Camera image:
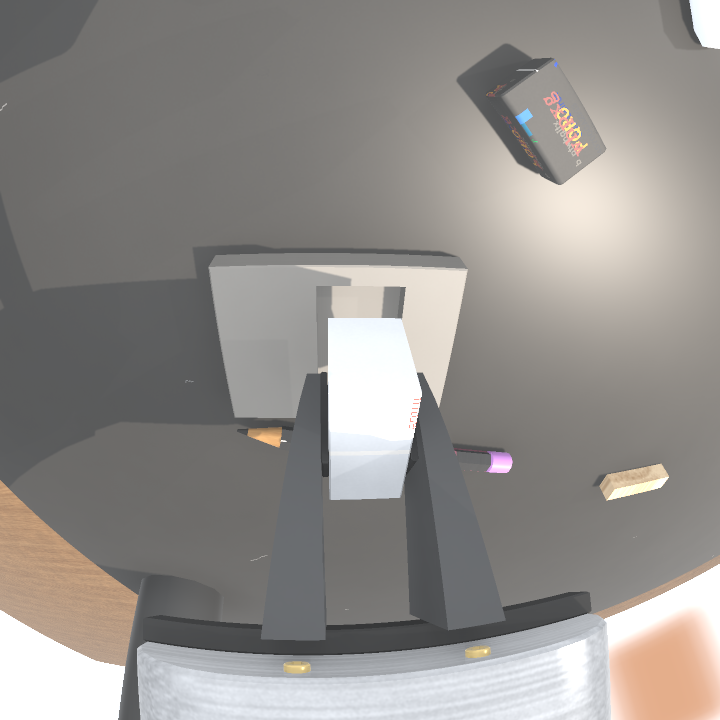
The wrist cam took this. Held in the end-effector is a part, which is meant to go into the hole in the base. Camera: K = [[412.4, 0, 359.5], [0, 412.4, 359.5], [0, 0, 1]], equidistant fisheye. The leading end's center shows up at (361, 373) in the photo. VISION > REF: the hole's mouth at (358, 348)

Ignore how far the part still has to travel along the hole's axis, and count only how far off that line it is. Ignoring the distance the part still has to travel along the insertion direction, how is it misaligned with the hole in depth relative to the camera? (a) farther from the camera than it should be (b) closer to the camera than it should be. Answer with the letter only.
b
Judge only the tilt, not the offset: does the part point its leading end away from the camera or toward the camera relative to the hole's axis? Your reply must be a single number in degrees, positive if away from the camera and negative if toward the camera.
0.1
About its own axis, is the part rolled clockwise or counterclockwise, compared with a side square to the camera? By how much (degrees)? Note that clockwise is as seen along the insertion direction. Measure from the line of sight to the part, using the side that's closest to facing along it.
Clockwise, 7.6°
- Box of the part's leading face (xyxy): [329, 318, 399, 419]
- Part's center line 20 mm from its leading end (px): (366, 422)
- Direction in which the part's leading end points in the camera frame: [-0.07, -0.60, 0.80]
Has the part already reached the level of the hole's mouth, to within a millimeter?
No
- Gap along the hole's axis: 17.1 mm
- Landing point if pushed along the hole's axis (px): (357, 340)
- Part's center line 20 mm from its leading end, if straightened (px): (366, 422)
